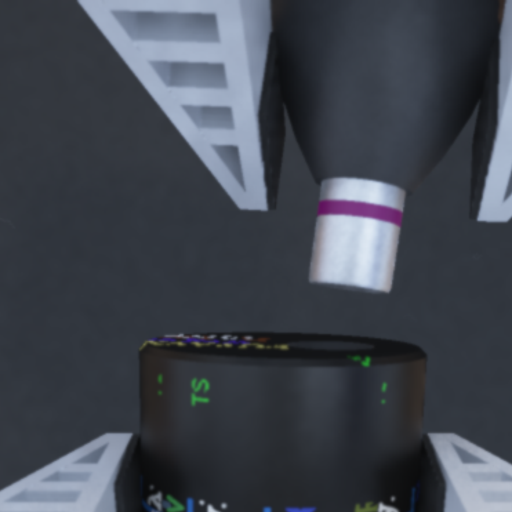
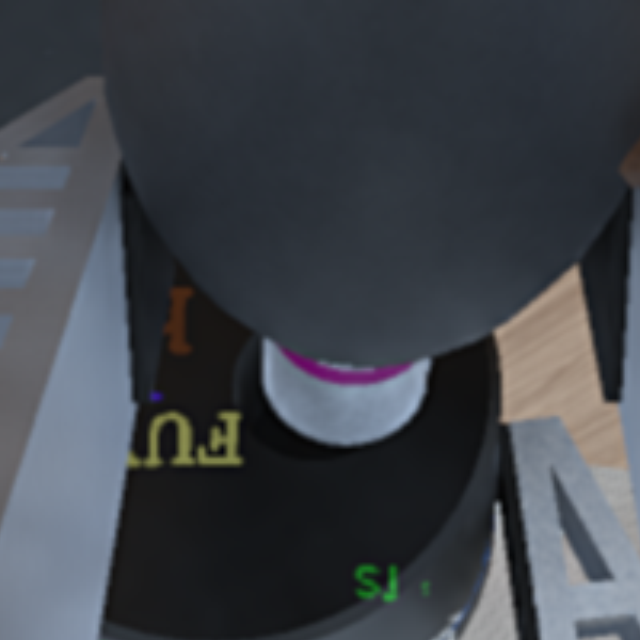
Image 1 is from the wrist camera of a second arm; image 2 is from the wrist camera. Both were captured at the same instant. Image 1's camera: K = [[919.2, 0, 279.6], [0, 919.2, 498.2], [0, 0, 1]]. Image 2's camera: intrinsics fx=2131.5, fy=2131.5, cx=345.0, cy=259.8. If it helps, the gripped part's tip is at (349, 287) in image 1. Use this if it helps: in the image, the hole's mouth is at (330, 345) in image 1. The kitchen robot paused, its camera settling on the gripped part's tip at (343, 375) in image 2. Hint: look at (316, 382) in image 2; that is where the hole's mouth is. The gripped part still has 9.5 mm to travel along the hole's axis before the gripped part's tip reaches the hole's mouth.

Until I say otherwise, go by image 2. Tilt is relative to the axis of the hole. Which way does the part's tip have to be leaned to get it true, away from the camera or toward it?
Away
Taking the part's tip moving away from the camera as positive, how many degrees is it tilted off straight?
-5°
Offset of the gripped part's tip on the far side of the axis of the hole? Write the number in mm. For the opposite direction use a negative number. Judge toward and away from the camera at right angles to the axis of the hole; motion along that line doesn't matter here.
-4
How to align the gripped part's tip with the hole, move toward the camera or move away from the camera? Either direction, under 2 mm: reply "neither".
Away
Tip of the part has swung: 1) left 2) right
1
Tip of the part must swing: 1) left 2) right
2
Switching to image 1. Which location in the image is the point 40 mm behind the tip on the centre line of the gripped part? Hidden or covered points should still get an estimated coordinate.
(387, 20)
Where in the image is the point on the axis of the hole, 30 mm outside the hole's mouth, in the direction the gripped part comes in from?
(337, 153)
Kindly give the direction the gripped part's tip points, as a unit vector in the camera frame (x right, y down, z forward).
[-0.13, 0.98, 0.17]
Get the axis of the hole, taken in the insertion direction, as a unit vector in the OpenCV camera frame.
[-0.02, 0.97, 0.26]
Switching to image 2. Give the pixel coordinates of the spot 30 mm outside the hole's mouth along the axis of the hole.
(293, 217)
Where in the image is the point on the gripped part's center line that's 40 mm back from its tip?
(380, 70)
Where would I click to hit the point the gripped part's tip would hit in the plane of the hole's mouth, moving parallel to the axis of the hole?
(348, 420)
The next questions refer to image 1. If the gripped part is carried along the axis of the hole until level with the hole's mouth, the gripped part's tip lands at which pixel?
(346, 347)
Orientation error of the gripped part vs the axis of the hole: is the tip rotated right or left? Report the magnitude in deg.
Left, 6°
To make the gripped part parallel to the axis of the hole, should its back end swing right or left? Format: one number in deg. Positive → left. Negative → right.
6
